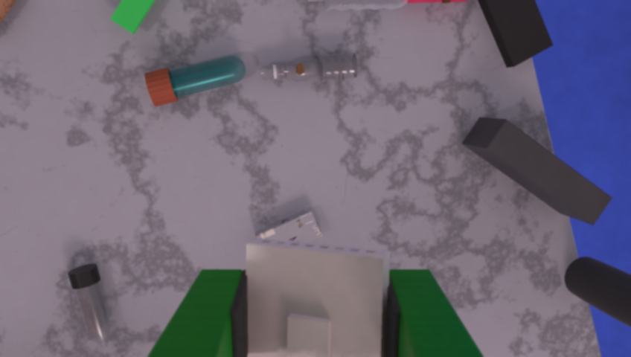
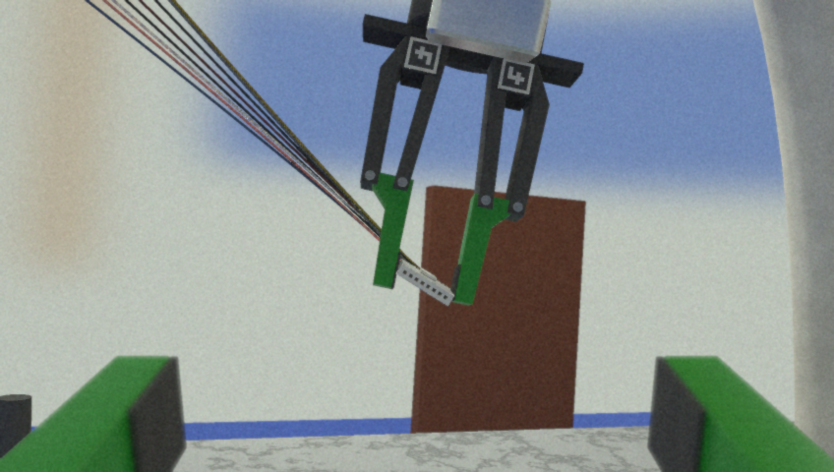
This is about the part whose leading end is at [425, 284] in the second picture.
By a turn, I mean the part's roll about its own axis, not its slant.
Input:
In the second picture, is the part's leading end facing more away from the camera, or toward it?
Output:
Toward

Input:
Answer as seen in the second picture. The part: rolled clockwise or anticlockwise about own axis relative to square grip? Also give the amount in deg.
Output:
Clockwise, 20°

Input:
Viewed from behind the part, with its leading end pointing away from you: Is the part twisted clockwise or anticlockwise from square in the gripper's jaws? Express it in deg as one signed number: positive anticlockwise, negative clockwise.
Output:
20
